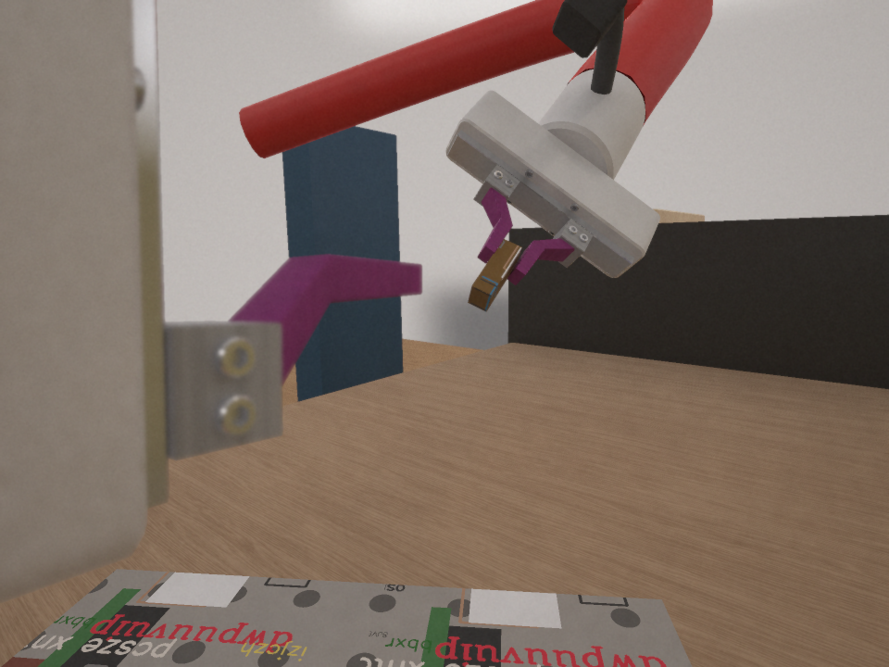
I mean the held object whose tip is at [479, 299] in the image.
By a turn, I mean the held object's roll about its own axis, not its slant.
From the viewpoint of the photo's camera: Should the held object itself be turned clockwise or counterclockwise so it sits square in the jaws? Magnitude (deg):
clockwise, 15.7°

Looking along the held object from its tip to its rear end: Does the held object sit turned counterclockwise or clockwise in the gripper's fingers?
counterclockwise

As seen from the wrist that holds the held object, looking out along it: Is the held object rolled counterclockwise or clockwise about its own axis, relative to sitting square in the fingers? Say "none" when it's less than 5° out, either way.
clockwise
